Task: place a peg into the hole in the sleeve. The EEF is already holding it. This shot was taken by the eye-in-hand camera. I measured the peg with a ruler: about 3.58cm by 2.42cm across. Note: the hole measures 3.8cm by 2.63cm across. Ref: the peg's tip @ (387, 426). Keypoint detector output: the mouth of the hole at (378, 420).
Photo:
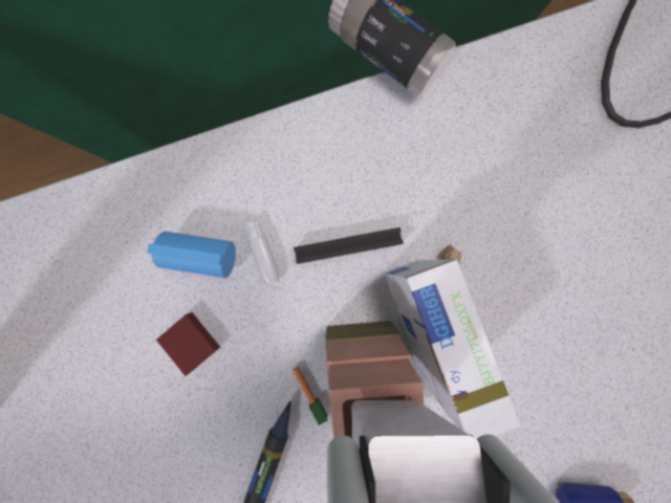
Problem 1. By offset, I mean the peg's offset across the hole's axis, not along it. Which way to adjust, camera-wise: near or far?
Far.
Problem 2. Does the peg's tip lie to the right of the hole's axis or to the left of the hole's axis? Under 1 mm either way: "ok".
Right
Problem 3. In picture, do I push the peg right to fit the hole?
No
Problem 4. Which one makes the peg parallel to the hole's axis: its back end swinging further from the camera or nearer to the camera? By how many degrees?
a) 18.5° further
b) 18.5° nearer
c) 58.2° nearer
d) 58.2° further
a
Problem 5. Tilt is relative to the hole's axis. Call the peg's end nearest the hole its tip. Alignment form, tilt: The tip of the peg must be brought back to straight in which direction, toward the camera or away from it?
The tip must be brought back 18.5° toward the camera.
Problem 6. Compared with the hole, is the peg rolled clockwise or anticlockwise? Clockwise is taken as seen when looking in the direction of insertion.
Clockwise
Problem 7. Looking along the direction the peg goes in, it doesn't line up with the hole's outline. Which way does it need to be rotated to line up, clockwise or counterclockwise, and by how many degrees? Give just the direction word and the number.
counterclockwise 4.8
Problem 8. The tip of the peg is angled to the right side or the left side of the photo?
It is angled to the left side.
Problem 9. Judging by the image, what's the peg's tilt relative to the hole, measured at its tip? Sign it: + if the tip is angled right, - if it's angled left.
-6.6°
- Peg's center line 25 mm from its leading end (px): (399, 442)
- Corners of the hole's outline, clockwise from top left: (341, 399), (412, 394), (415, 441), (345, 446)
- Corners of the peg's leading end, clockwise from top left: (351, 400), (420, 399), (424, 453), (352, 453)
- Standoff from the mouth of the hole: 8.6 mm
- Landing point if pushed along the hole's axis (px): (384, 416)
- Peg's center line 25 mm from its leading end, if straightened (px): (397, 463)
